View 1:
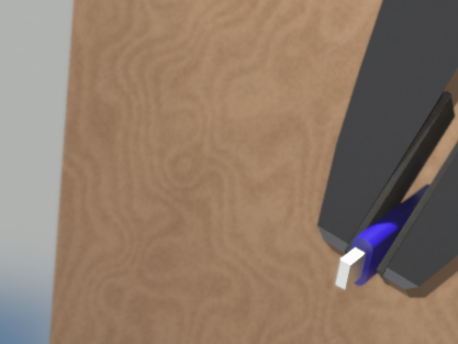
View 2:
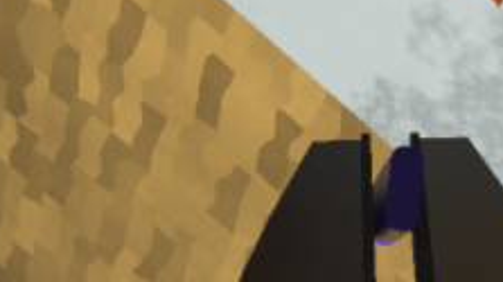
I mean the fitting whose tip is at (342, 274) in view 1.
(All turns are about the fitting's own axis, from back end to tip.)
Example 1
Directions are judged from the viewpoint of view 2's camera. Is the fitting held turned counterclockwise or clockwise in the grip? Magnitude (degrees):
clockwise, 8 degrees

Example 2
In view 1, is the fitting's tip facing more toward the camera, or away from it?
toward

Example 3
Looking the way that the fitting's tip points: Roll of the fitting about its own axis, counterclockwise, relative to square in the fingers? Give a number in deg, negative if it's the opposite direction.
-8

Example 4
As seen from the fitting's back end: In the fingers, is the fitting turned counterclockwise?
no

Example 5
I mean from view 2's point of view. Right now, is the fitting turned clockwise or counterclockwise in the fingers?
clockwise
